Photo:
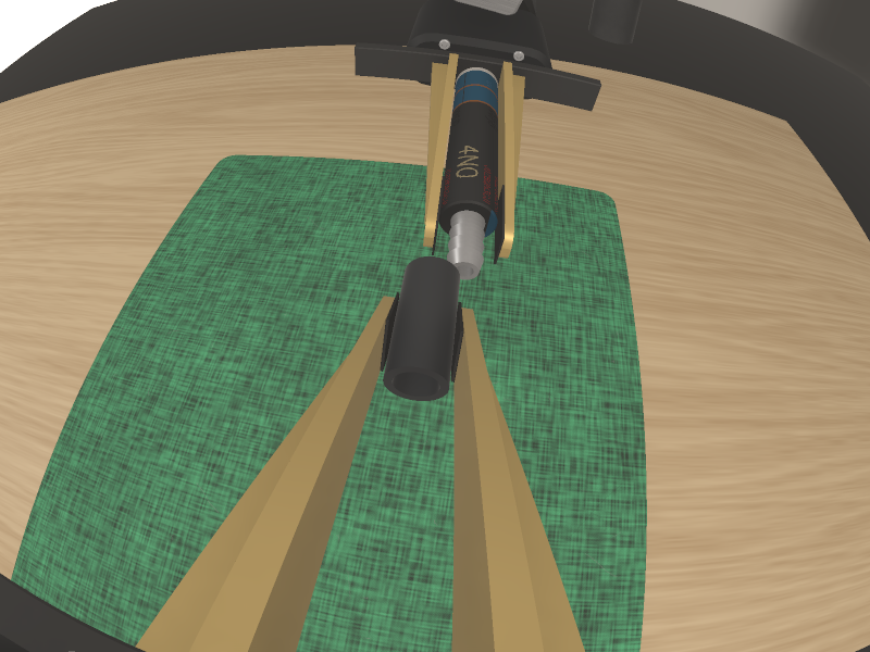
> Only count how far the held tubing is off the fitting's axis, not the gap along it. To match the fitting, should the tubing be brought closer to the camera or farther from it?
Farther

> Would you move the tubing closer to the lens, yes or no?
No

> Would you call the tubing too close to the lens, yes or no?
Yes

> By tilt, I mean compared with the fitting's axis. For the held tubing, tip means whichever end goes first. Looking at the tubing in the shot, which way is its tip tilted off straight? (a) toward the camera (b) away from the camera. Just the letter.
b

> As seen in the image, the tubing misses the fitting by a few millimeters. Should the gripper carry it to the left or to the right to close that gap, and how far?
To the right, 9.1 mm

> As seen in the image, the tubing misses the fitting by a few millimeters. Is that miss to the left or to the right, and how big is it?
To the left, 9.1 mm
